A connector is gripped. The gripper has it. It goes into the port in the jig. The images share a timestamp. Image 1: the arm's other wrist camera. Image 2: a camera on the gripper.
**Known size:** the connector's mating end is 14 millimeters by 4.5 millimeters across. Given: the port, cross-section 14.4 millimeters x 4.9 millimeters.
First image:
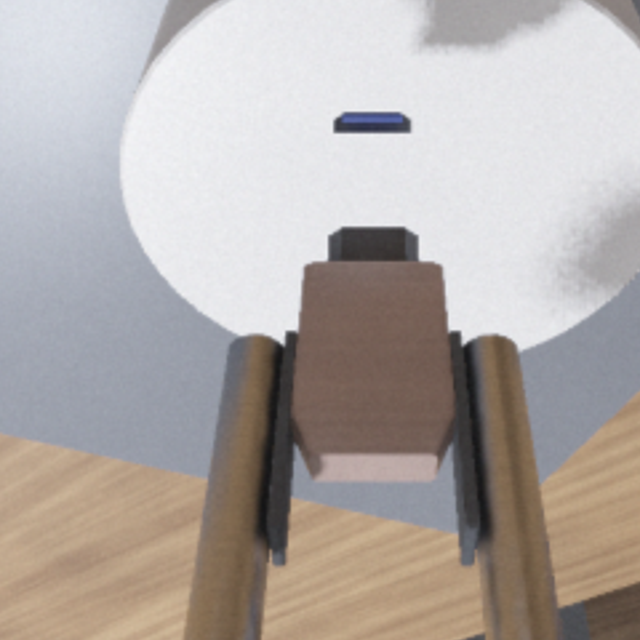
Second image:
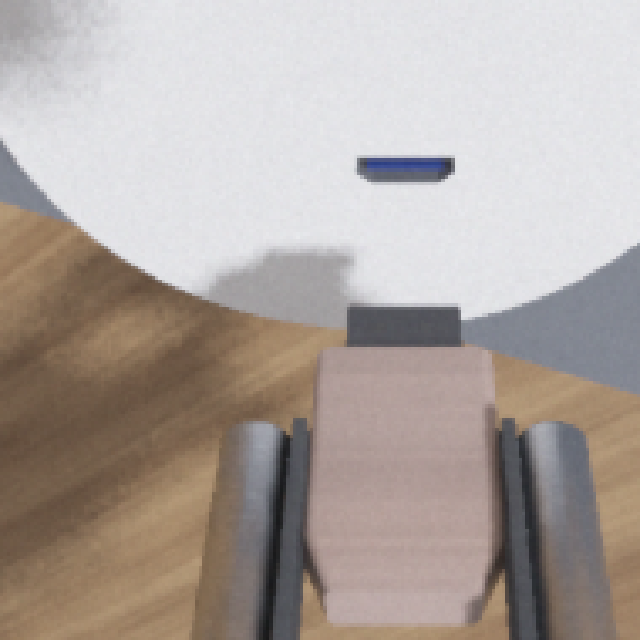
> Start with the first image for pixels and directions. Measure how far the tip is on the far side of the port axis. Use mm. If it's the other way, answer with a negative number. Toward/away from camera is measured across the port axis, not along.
0.0

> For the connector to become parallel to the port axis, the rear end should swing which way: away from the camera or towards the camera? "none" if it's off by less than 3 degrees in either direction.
none

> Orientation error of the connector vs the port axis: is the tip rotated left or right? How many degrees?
0.0 degrees

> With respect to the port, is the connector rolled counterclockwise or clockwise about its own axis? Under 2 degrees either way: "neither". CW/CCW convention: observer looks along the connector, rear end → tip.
neither
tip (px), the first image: (373, 236)
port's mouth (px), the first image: (372, 122)
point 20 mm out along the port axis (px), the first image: (372, 195)
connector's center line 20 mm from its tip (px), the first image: (373, 337)
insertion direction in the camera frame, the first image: [0.00, -0.64, 0.77]
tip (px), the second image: (404, 315)
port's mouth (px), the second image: (405, 170)
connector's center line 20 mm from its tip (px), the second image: (404, 443)
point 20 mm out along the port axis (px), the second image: (405, 263)
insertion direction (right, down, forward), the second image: [0.00, -0.64, 0.77]
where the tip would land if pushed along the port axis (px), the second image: (404, 170)
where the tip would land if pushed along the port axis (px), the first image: (373, 122)
